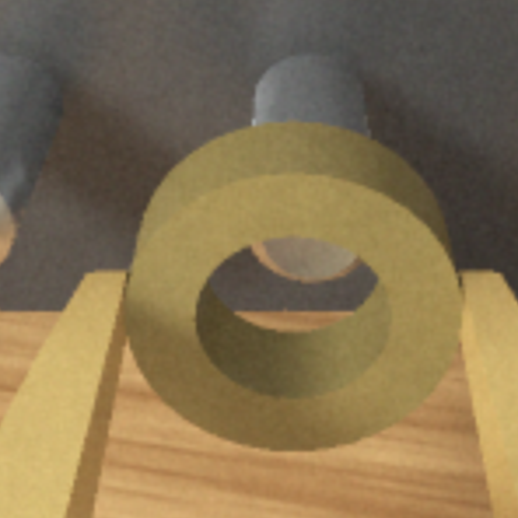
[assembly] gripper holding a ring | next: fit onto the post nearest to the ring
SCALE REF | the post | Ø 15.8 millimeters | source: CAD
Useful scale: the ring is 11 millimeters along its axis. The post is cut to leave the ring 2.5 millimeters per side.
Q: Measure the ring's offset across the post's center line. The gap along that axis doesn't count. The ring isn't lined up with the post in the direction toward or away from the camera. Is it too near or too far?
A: Too far
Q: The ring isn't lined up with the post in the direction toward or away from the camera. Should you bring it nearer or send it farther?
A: Nearer
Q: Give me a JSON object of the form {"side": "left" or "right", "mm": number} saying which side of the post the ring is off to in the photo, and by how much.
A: {"side": "left", "mm": 2.3}
